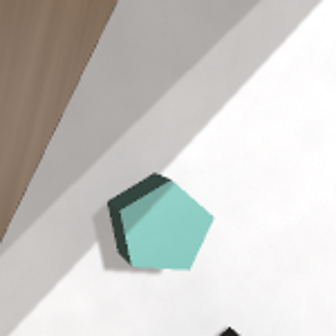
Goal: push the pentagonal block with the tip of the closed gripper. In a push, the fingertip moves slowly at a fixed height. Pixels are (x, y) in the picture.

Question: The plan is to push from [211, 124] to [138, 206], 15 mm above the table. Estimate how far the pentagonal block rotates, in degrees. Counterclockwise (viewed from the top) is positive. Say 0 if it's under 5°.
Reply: 44
